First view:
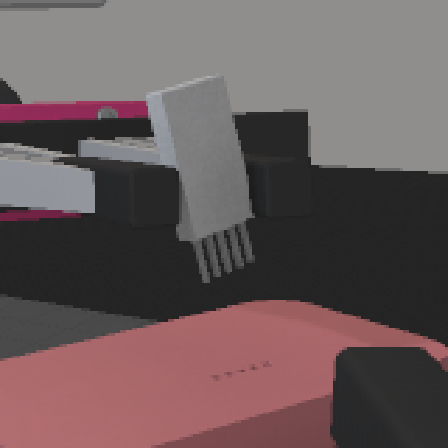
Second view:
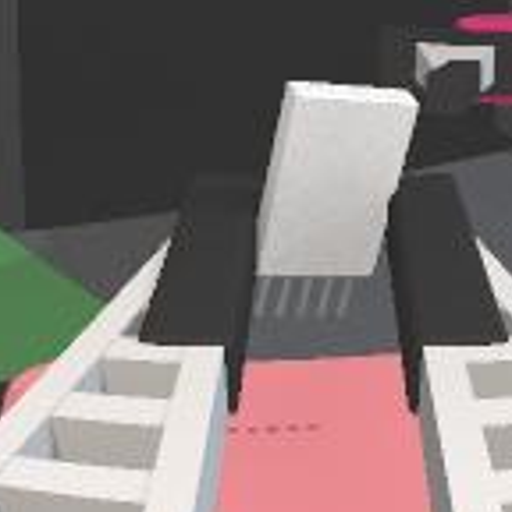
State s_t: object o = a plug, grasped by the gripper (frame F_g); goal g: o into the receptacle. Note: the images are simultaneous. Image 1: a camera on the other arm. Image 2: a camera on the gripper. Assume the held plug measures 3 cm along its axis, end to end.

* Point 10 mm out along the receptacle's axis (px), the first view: (238, 307)
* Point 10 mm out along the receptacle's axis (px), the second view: (274, 366)
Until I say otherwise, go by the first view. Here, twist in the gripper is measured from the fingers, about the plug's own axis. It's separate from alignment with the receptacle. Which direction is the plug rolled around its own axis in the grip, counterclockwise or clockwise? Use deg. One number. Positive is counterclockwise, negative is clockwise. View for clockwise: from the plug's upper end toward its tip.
+16.9
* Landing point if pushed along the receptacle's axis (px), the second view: (293, 418)
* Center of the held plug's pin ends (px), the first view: (229, 271)
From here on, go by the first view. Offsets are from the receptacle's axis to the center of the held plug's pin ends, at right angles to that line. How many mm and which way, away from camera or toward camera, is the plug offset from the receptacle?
3.3 mm toward the camera.
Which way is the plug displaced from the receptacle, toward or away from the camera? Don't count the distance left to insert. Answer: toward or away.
toward
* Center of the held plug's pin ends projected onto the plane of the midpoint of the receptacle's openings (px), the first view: (235, 377)
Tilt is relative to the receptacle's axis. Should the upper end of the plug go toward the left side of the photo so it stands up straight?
No
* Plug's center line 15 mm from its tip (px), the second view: (325, 209)
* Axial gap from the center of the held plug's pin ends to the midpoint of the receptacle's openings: 16.5 mm
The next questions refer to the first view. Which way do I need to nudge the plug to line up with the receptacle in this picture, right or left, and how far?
Right, 1.1 mm
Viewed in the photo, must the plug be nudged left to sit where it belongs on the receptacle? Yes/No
No
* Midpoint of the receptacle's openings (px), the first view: (242, 370)
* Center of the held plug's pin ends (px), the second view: (299, 313)
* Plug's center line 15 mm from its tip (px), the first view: (206, 176)
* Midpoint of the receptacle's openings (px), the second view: (272, 428)
